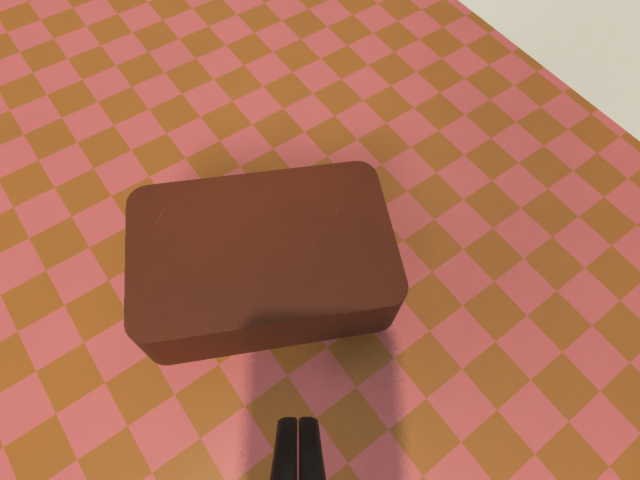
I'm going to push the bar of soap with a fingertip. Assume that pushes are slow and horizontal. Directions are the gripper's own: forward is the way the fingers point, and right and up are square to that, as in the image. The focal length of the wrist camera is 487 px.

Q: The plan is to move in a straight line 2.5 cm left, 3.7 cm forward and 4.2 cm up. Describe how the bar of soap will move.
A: It slides, and turns clockwise by about 35° (seen from above).
